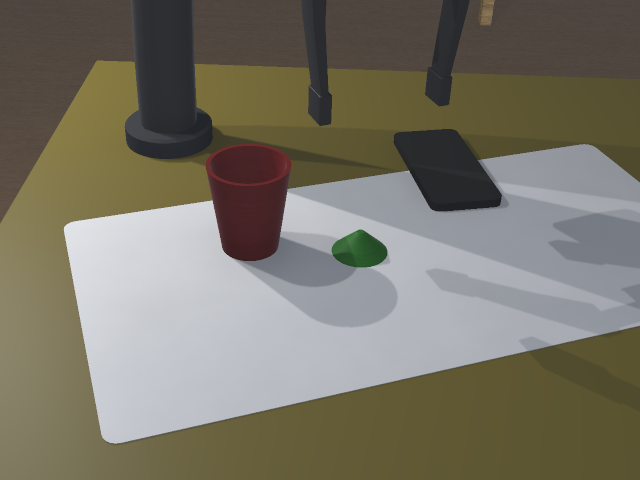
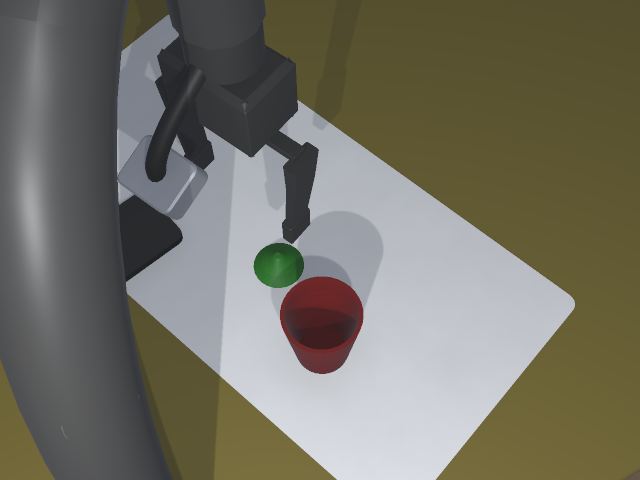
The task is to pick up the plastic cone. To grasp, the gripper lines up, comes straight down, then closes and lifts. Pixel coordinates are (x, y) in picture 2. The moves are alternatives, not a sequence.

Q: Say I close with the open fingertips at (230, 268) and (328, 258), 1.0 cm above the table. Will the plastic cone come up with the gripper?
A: No

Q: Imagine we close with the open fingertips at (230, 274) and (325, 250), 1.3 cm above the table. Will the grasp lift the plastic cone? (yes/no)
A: no
